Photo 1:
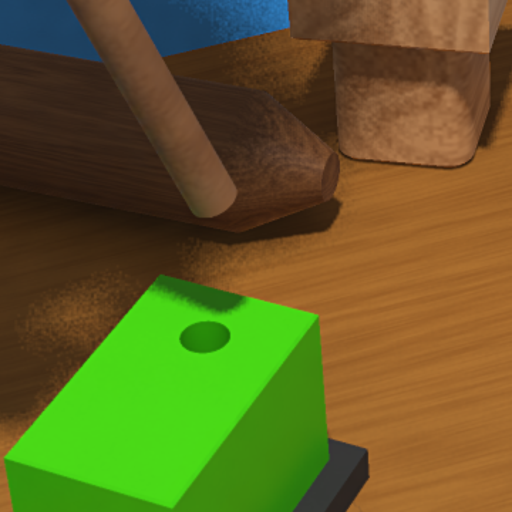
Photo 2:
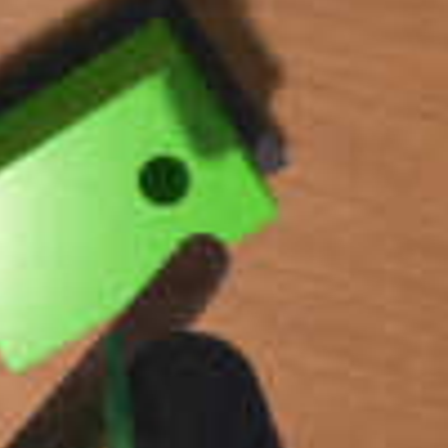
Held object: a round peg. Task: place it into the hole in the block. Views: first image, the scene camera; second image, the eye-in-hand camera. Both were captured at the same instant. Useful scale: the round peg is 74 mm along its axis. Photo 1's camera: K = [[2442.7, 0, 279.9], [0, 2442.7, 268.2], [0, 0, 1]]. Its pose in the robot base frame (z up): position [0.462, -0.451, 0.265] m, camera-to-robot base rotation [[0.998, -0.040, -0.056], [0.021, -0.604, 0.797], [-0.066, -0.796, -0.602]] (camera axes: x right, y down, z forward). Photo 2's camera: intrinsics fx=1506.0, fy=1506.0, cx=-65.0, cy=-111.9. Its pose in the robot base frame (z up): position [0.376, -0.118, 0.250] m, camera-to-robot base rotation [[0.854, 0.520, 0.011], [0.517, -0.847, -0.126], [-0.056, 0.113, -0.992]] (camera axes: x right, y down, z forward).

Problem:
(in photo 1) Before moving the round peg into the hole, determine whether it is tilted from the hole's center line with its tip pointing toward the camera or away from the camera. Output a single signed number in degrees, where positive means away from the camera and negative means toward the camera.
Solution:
+6.3
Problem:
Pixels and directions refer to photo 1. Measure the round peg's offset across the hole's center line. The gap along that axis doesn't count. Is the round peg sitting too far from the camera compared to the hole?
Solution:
No
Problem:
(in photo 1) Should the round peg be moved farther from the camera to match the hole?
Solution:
Yes
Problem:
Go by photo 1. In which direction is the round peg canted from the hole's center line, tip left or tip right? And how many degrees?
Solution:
Right, 18.8 degrees
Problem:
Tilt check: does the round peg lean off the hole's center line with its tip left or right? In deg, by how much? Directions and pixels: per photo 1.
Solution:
Right, 18.8 degrees
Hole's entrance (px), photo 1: (205, 337)
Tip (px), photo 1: (213, 199)
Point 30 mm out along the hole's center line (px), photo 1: (187, 173)
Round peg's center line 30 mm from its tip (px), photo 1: (127, 50)
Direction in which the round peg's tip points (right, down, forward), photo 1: [0.37, 0.65, 0.66]
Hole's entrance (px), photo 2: (164, 180)
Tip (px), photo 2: (203, 260)
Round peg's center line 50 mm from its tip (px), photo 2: (88, 407)
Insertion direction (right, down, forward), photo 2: [0.06, -0.11, 0.99]
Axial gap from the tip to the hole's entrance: 26 mm
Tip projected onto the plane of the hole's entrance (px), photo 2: (182, 196)
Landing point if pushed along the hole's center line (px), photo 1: (227, 338)
